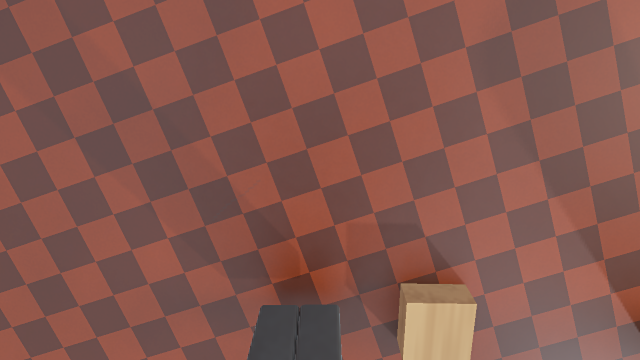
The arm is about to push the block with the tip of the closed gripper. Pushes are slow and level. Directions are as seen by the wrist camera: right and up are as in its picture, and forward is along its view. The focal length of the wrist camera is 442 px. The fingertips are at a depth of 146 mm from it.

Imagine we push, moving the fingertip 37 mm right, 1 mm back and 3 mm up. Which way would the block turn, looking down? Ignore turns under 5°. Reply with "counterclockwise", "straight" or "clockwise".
clockwise

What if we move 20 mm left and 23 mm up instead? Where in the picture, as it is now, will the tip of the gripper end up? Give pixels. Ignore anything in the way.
[239, 248]
